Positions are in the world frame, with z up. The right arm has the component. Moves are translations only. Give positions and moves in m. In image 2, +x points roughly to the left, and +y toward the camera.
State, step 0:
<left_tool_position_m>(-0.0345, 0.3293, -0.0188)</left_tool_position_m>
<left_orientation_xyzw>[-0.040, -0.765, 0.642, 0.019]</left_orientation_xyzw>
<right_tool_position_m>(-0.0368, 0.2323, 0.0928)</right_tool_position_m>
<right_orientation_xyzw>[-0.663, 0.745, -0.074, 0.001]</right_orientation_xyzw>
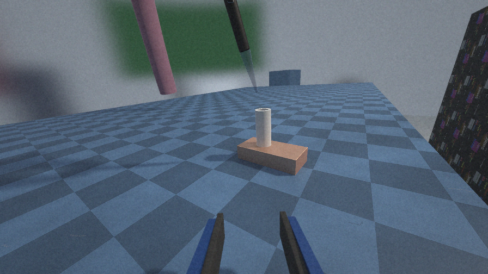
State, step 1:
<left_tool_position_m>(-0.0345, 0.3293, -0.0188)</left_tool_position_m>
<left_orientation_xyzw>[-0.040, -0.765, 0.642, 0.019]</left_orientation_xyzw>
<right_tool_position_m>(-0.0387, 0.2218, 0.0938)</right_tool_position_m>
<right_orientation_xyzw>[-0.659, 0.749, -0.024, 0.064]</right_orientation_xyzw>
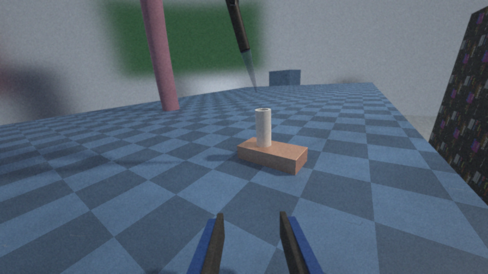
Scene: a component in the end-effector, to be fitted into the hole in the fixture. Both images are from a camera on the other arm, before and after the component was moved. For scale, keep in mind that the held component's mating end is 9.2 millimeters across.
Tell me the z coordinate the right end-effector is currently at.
0.0938 m
